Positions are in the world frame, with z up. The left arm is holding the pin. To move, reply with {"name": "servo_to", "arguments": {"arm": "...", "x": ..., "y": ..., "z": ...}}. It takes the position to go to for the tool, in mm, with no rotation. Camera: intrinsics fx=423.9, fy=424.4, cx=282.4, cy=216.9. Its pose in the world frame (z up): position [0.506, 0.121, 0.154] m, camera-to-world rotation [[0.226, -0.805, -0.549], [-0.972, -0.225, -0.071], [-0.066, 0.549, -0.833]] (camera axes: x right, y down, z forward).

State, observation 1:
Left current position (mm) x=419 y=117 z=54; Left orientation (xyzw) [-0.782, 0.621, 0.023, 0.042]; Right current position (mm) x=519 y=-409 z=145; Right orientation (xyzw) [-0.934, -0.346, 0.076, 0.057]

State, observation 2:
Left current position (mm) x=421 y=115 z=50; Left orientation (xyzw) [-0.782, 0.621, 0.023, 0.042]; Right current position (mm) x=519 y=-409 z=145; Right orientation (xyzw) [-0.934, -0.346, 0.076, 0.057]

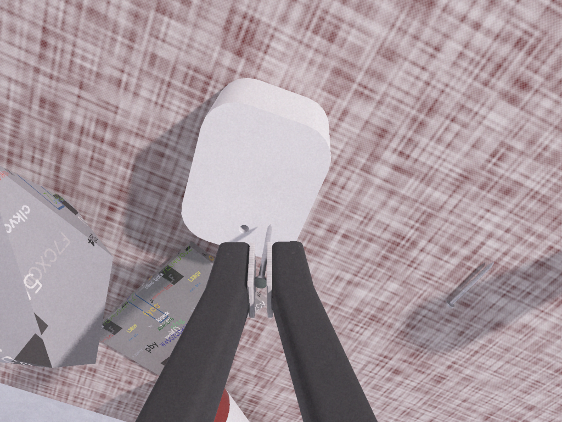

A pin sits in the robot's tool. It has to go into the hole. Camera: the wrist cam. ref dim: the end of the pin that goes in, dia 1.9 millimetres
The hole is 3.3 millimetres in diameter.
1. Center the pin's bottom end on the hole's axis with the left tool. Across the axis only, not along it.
{"name": "servo_to", "arguments": {"arm": "left", "x": 414, "y": 124, "z": 50}}
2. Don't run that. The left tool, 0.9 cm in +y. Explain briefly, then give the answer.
Now at x=421 y=115 z=50
Move by x=0 y=9 z=0
x: 421 + 0 = 421
y: 115 + 9 = 124
z: 50 + 0 = 50
Final answer: {"name": "servo_to", "arguments": {"arm": "left", "x": 421, "y": 124, "z": 50}}
